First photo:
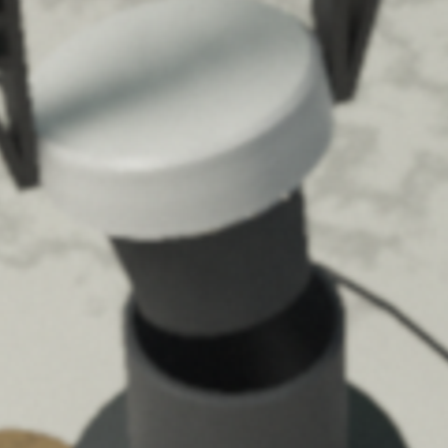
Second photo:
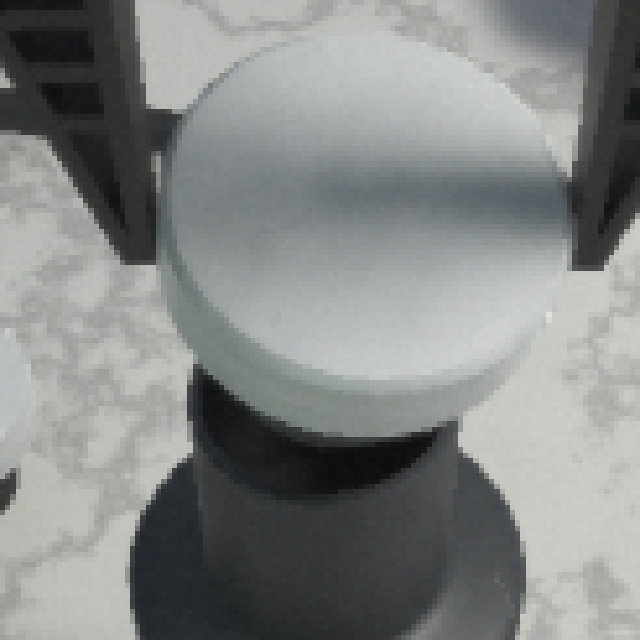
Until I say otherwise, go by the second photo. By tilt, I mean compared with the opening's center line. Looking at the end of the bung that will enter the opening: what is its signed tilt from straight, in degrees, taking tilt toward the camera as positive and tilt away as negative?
-14°
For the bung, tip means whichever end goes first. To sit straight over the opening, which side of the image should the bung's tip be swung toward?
Right
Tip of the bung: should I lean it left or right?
Right.
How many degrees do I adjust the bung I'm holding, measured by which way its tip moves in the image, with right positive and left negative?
6°
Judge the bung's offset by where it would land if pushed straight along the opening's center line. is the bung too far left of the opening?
no
